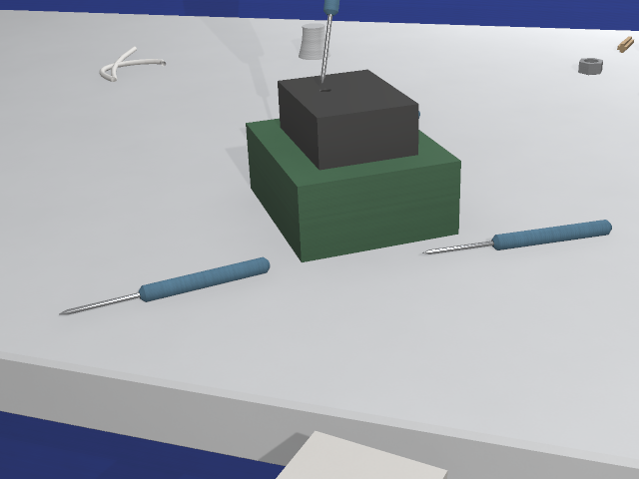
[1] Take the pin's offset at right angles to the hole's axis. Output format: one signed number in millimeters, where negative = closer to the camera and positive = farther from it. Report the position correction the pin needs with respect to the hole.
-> -3.3

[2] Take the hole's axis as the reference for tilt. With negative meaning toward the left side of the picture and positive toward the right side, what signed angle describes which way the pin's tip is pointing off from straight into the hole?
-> -9°

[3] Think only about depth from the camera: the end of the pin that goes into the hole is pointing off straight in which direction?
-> Toward the camera

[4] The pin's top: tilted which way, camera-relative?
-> Away from the camera.

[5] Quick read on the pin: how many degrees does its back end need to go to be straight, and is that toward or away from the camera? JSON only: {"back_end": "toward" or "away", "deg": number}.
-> {"back_end": "toward", "deg": 27}

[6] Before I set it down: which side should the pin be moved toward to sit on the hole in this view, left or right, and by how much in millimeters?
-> Right, 1.5 millimeters

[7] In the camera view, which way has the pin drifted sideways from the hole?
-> To the left
